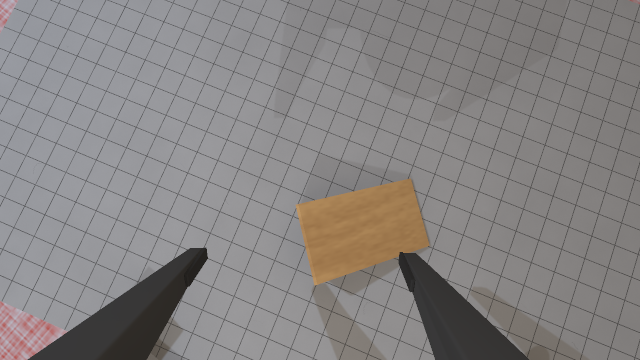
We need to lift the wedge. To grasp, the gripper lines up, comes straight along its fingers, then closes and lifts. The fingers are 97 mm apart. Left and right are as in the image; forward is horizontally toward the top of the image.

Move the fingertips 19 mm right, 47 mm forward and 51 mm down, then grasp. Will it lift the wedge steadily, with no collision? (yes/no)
no

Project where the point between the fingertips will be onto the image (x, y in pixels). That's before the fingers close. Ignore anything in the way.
(336, 174)
